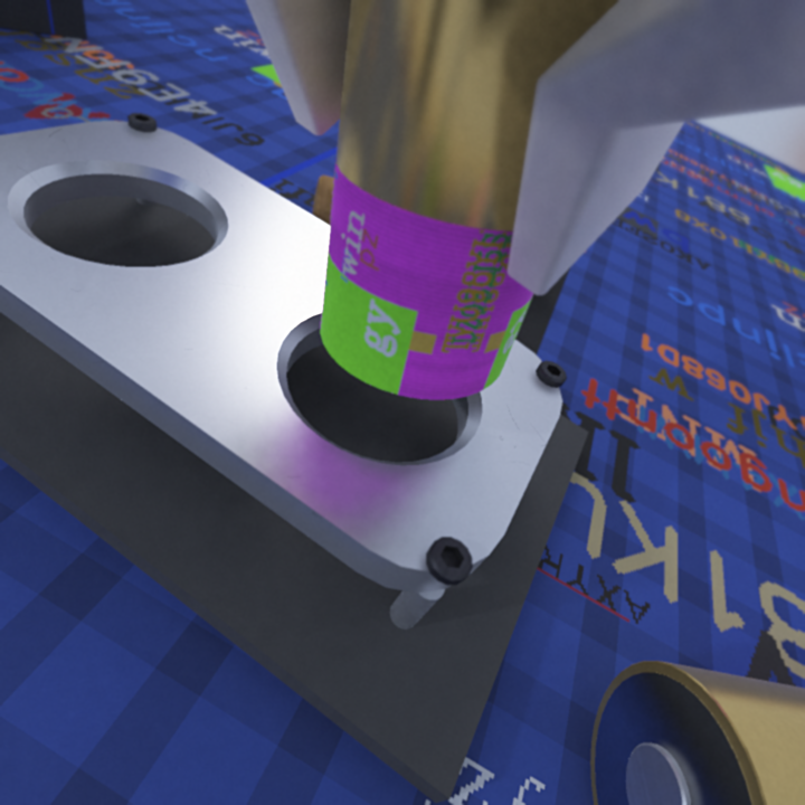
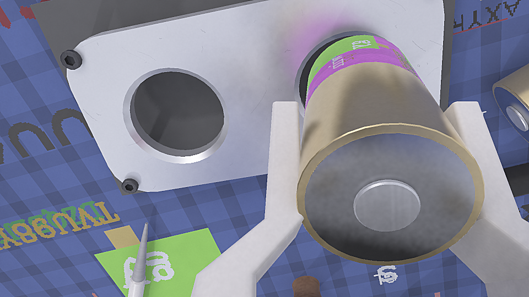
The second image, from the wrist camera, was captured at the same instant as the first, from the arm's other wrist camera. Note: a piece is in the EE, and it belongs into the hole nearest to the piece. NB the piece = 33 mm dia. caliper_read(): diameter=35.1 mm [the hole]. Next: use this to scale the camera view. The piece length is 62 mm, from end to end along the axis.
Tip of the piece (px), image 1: (413, 338)
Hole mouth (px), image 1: (384, 377)
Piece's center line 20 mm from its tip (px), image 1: (440, 230)
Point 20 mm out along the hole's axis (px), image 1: (419, 289)
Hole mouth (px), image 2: (349, 87)
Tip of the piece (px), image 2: (358, 85)
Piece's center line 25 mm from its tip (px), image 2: (365, 119)
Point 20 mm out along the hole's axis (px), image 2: (363, 110)
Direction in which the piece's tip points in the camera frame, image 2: [0.15, -0.50, 0.85]
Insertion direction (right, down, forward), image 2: [0.00, -0.50, 0.87]
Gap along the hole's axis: 8.4 mm
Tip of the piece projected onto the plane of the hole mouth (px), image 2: (352, 77)
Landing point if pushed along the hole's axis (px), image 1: (399, 371)
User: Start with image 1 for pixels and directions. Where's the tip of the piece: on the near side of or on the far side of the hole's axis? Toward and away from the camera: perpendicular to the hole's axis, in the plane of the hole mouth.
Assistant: Far side
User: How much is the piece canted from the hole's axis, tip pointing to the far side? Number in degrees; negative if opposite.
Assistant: -3
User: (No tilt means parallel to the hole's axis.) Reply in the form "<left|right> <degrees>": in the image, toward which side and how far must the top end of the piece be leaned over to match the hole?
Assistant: right 8
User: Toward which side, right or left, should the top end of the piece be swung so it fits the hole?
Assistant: right
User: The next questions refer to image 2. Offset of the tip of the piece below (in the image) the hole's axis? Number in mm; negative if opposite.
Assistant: -3.7
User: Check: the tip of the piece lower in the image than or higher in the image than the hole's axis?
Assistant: Higher
